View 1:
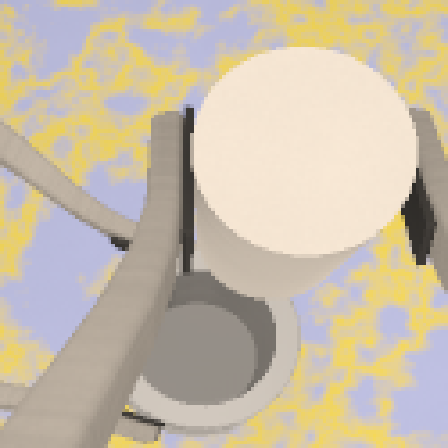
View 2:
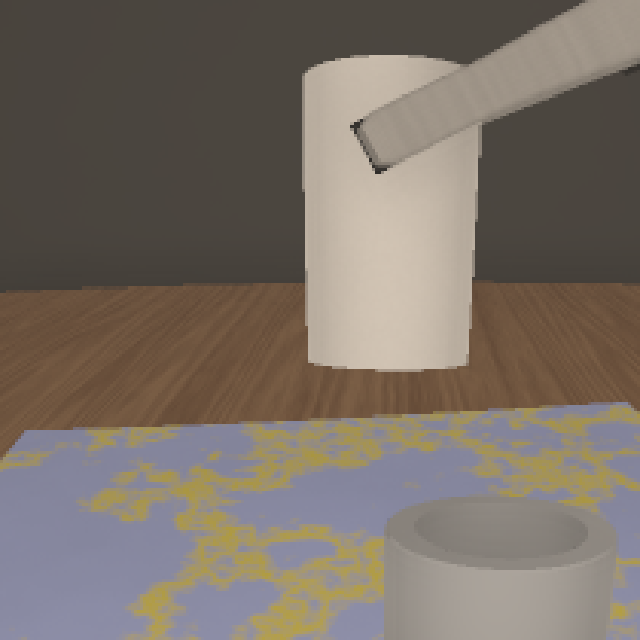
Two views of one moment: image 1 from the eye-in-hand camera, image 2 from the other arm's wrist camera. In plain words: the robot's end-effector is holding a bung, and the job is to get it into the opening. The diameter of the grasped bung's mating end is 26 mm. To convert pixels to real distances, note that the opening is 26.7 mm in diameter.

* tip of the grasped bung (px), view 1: [271, 229]
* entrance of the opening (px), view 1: [203, 337]
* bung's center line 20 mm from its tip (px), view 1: [284, 197]
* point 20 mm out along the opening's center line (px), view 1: [206, 324]
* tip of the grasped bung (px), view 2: [388, 360]
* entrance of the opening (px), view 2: [501, 527]
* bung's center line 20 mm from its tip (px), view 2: [390, 228]
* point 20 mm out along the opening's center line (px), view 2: [507, 398]
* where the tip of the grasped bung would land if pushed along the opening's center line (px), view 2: [385, 515]
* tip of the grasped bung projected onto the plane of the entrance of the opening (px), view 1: [258, 258]

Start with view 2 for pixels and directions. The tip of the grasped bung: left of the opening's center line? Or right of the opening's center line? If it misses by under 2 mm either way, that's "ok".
left

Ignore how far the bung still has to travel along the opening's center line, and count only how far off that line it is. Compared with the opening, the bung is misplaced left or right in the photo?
Left

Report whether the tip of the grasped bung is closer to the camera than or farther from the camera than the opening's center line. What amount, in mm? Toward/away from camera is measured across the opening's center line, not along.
4.1 mm farther

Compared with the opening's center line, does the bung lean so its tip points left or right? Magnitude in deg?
0°
